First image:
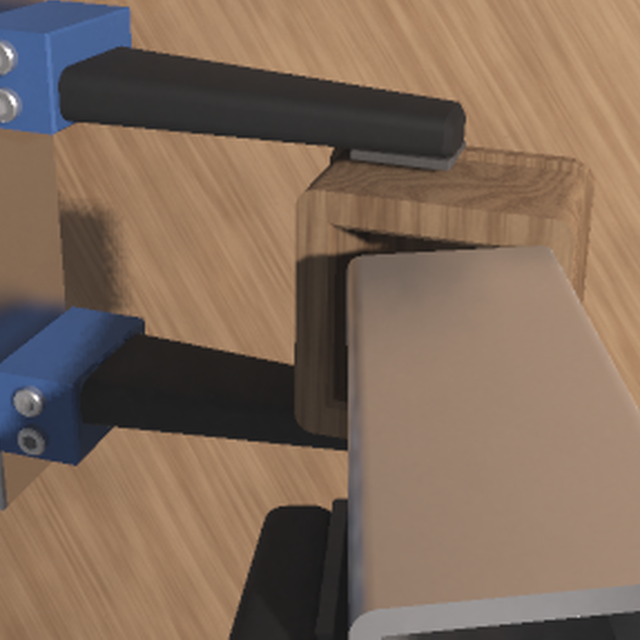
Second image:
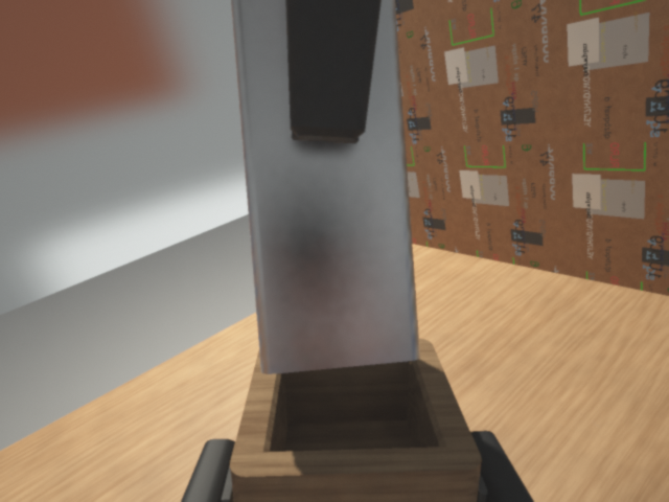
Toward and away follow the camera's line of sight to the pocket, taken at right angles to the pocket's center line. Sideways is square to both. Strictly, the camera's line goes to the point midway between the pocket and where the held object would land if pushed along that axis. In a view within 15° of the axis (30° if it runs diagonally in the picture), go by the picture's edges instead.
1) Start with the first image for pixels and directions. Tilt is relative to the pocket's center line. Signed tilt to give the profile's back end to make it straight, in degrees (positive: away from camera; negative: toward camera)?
+8°
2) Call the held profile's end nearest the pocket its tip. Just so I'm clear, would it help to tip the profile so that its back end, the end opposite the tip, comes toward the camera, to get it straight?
No
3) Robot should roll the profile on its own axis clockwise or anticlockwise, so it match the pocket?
clockwise
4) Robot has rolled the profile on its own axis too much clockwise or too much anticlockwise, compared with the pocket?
anticlockwise
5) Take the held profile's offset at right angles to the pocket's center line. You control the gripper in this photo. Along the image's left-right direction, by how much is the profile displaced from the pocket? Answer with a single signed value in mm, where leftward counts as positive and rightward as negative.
-4.6 mm
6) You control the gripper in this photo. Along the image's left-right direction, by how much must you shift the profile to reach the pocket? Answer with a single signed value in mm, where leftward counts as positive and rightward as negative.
+4.6 mm
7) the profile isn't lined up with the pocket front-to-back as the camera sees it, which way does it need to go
back, away from the camera
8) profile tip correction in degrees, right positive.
16
